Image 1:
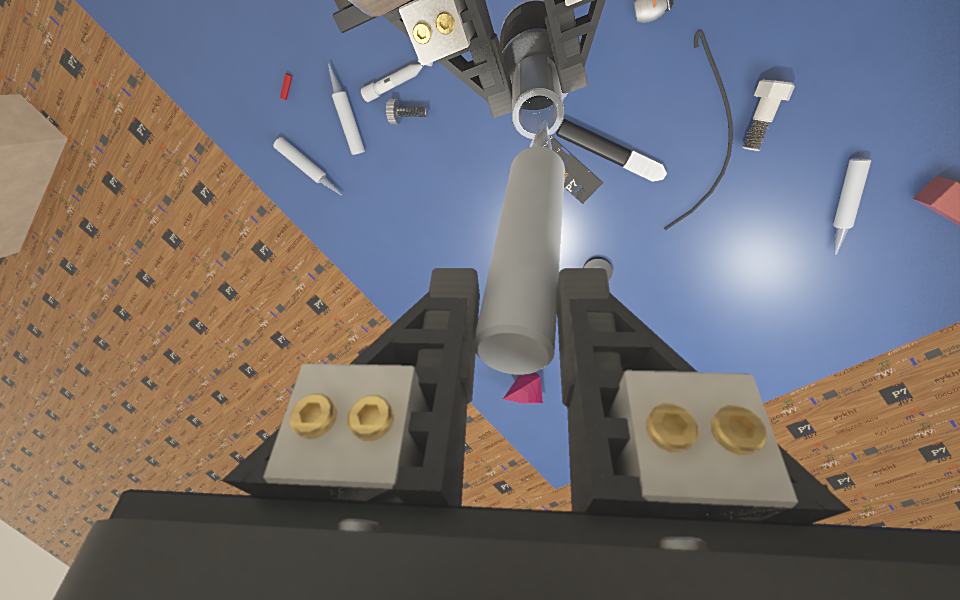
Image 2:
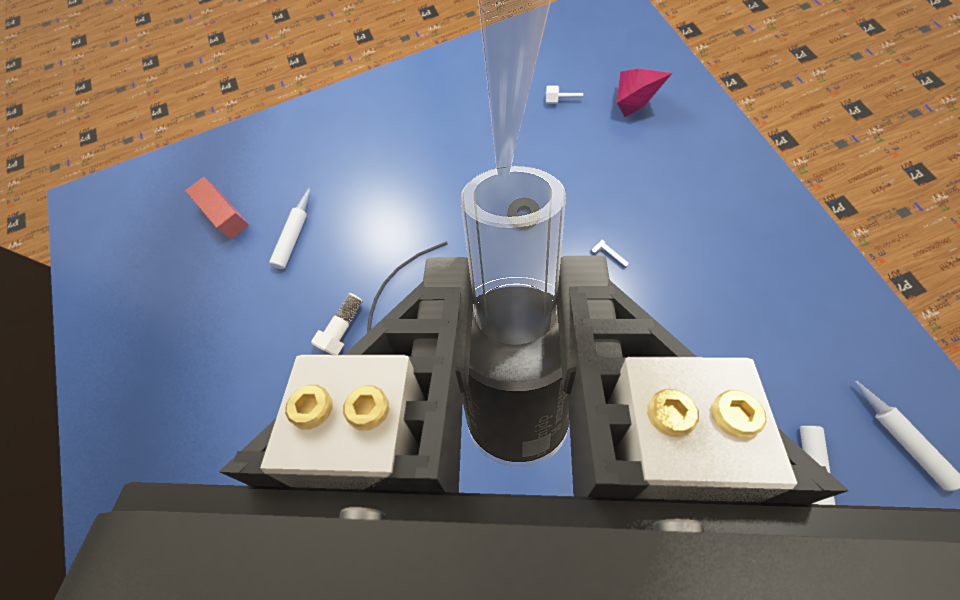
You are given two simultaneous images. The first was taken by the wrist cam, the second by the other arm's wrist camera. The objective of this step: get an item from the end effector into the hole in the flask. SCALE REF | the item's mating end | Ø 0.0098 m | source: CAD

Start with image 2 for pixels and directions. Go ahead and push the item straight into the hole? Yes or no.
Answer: No. Swing the item's back end 5° left, pivoting on its tip. Shift the item 1.4 mm right and 2.0 mm toward the camera. Then push it straight in.
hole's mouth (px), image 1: (537, 115)
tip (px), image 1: (544, 122)
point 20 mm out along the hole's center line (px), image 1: (539, 146)
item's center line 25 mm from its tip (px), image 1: (538, 163)
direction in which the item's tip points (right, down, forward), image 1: [0.16, -0.74, 0.66]
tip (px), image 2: (503, 173)
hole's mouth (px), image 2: (512, 192)
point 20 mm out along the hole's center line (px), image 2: (509, 56)
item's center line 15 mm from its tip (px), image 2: (509, 75)
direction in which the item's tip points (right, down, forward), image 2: [-0.02, 0.65, 0.76]
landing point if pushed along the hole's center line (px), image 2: (503, 186)
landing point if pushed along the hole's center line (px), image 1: (543, 119)
